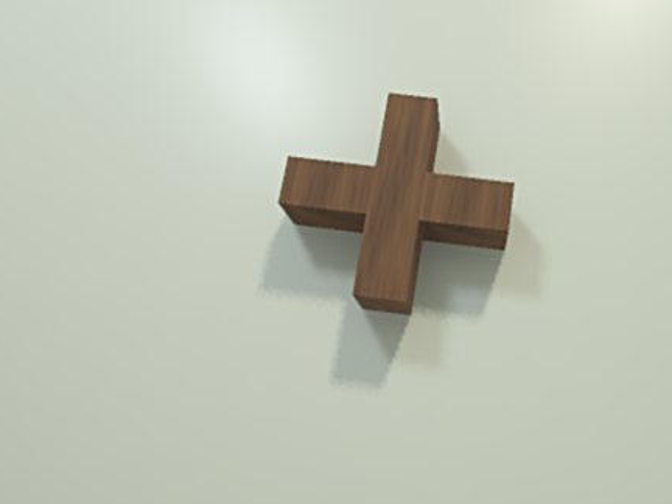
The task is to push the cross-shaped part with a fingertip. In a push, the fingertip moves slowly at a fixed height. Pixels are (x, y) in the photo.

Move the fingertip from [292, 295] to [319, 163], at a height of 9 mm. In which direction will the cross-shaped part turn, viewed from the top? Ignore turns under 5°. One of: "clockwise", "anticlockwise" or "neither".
clockwise
